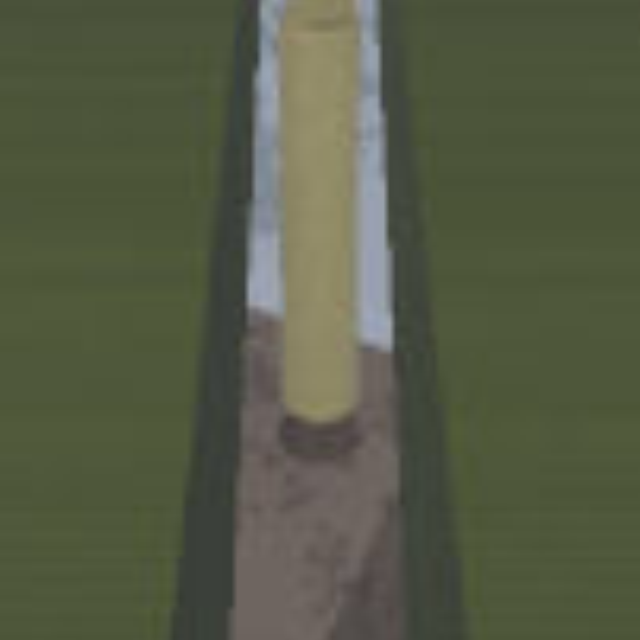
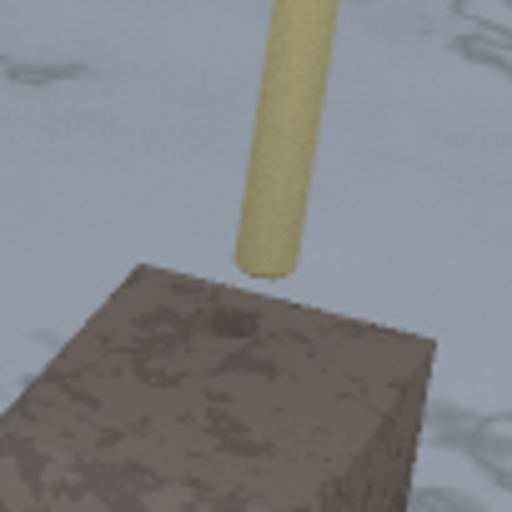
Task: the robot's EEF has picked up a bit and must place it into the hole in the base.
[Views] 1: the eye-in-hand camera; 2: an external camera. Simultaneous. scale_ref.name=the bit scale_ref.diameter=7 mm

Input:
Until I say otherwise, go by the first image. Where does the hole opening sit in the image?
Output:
(319, 433)

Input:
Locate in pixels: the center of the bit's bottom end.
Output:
(319, 399)

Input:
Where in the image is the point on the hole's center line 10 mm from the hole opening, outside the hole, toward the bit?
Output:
(319, 344)

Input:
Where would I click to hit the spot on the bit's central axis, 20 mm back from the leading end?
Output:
(319, 210)

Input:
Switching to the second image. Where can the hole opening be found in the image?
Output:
(224, 322)

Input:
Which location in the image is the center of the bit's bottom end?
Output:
(264, 268)

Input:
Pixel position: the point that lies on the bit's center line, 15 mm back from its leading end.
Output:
(284, 143)

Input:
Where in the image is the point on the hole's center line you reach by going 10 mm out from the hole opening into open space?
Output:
(236, 240)

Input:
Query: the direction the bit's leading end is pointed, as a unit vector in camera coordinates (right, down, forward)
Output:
[-0.10, 0.90, 0.42]

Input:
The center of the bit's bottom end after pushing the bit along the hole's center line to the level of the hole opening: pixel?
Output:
(255, 325)

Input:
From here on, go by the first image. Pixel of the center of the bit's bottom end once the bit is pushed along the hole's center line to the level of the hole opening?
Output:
(319, 461)

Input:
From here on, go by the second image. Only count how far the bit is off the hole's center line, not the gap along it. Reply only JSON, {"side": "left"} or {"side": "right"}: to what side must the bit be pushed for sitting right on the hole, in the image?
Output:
{"side": "left"}
